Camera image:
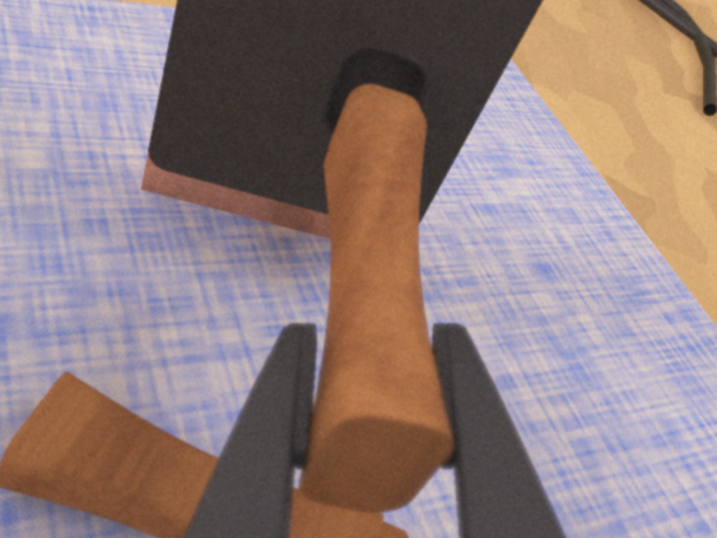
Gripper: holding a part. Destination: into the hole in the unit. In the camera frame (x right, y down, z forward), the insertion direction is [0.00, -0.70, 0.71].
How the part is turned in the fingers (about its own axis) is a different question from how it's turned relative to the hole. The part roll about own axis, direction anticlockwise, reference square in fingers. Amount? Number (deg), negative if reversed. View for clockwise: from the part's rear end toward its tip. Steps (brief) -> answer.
Across its tip, its midline runs from x=340, y=118 to x=406, y=138
Square in the fingers, that would run from x=338, y=128 to x=409, y=128
So it's rolled about 20° clockwise
So: -20
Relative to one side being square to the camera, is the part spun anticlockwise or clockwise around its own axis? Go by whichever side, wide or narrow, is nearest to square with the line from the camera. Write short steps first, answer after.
Across its tip, its midline runs from x=340, y=118 to x=406, y=138
Square to the camera, that would run from x=338, y=128 to x=409, y=128
So it's rolled about 20° clockwise
So: clockwise
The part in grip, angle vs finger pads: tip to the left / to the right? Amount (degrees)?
0°
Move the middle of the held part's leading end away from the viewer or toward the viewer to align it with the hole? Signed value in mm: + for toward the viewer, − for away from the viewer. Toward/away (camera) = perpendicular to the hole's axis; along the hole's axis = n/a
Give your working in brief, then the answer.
Tip at x=373, y=128, hole at x=373, y=103
Gap along the axis ≈ 8.8 mm
Pushed straight in, it lands at x=373, y=102
Its miss has a component of 0.7 px toward the viewer
Scale that way ≈ 4.31 px/mm
Offset = 0.7 / 4.31 = 0.2 mm
So: -0.2
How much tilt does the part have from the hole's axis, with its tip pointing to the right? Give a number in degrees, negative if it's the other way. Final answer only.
0
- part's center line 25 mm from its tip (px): x=373, y=216
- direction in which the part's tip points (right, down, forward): [0.00, -0.70, 0.71]
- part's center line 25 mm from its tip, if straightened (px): x=373, y=217
